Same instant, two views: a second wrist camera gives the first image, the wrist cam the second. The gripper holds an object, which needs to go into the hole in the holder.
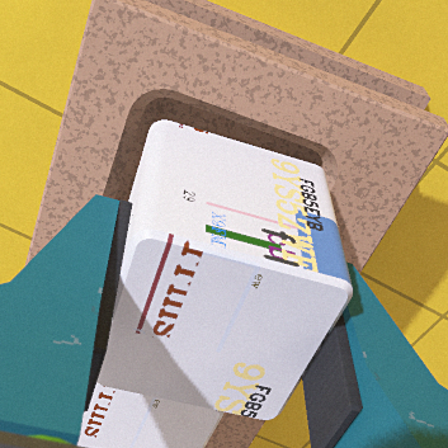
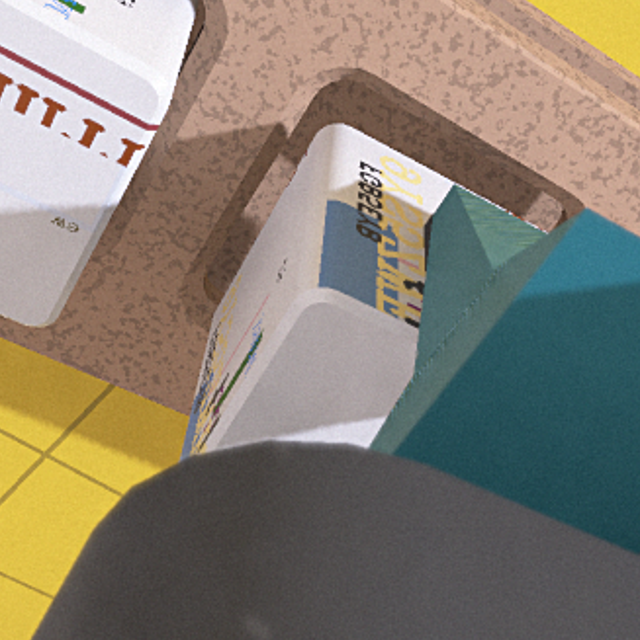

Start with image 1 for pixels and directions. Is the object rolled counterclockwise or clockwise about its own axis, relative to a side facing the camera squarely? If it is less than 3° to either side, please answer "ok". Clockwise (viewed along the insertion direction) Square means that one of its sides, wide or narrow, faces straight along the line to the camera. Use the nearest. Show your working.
Across its leading end, its midline runs from [135, 193] to [290, 235]
Square to the camera, that would run from [133, 214] to [296, 215]
So it's rolled about 18° clockwise
Answer: clockwise

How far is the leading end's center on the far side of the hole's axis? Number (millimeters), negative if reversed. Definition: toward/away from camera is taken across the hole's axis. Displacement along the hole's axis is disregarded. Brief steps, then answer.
Image 1: leading end at [215, 214], hole at [209, 209]
Image 2: leading end at [384, 285], hole at [383, 266]
Let g be the gap along the axis, d the offset away from image 1's camera, and s the offset to the right in image 1
s ≈ 0.9 mm
In image 1 it looks 0.8 mm out along the axis: 0.52 g + 0.86 d - 0.01 s = 0.8
In image 2 it looks 1.9 mm out along the axis: 0.54 g - 0.21 d + 0.81 s = 1.9
Solving: g = 2.1 mm, d = -0.3 mm
Answer: -0.3

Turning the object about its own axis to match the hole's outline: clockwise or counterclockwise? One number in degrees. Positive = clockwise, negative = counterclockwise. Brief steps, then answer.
Across its leading end, its midline runs from [135, 193] to [290, 235]
Matched to the hole, that would run from [136, 189] to [289, 238]
So it's rolled about 3° counterclockwise
Answer: 3

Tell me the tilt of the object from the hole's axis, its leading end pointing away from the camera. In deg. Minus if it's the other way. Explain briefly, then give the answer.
Leading end at [215, 214]
20 mm back along its center line: [214, 301]
If it were straight, that would be at [215, 296]
The difference has a component of 5.0 px farther from the camera
At about 5.98 px/mm, that's 5.0 / 5.98 = 0.8 mm
Its rear end leans asin(0.8 / 20) = 2° that way, so its leading end points closer to the camera
Answer: -2

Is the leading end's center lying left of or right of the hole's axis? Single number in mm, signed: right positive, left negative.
0.9
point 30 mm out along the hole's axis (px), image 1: [207, 339]
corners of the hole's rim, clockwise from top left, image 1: [149, 96], [332, 162], [257, 300], [97, 253]
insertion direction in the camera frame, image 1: [0.00, -0.62, 0.79]
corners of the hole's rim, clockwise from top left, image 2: [332, 75], [584, 224], [421, 413], [189, 305]
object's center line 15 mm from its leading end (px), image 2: [383, 380]
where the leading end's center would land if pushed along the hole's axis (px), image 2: [383, 274]
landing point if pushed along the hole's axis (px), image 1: [215, 208]
